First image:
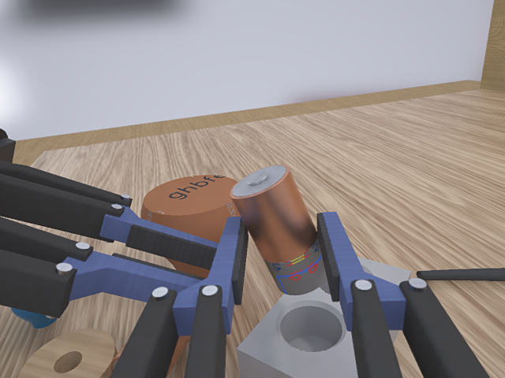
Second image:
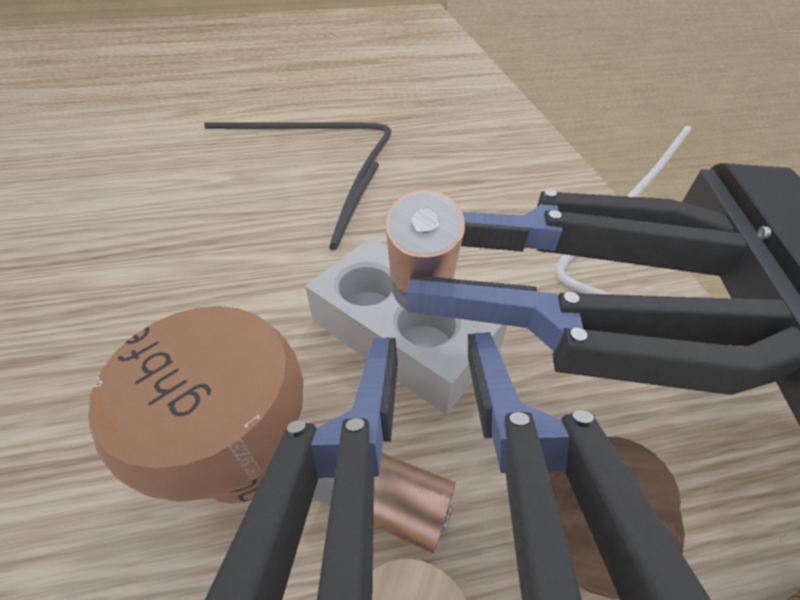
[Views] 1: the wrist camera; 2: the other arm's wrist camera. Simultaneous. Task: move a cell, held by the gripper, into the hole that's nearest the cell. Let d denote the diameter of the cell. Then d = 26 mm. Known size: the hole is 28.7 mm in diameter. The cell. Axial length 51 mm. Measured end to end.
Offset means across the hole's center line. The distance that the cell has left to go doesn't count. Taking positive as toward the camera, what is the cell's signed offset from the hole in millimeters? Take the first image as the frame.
-3.5 mm

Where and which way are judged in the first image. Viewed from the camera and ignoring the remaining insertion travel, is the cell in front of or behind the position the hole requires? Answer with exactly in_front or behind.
behind

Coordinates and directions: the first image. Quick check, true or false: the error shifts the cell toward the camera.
False

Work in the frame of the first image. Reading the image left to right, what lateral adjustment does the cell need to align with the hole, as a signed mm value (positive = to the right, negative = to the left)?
+2.4 mm

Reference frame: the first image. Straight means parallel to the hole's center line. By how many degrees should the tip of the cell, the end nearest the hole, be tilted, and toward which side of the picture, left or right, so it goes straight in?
20° to the left

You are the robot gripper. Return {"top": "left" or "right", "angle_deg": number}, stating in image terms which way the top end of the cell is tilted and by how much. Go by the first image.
{"top": "left", "angle_deg": 20}
